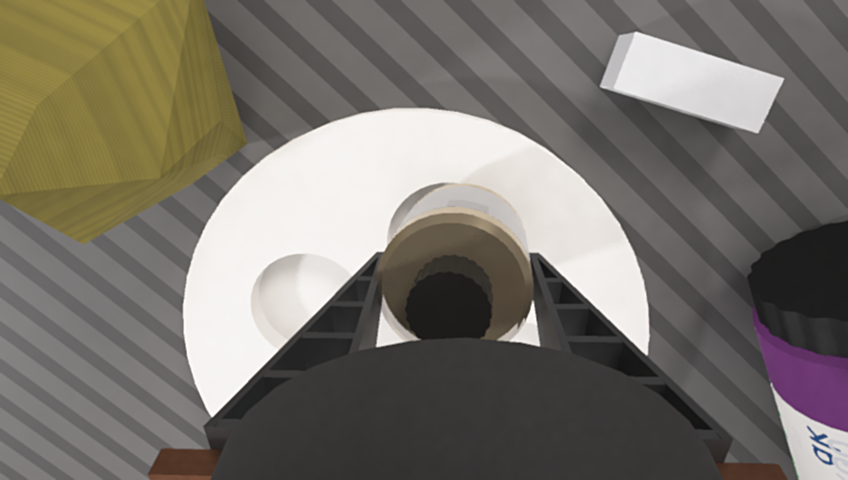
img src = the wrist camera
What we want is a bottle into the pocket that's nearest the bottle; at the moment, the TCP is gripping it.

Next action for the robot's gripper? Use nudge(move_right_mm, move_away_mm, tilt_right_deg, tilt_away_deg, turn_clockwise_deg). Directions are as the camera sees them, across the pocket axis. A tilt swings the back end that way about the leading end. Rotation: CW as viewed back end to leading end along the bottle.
nudge(-4.9, 1.9, 5, 1, 0)
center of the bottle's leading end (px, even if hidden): (463, 244)
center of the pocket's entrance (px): (447, 242)
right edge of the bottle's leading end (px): (520, 244)
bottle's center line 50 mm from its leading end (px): (449, 308)
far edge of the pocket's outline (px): (449, 299)
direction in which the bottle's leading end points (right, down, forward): [0.14, -0.29, 0.95]
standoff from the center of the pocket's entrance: 7.7 mm
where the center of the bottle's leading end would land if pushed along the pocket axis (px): (462, 237)
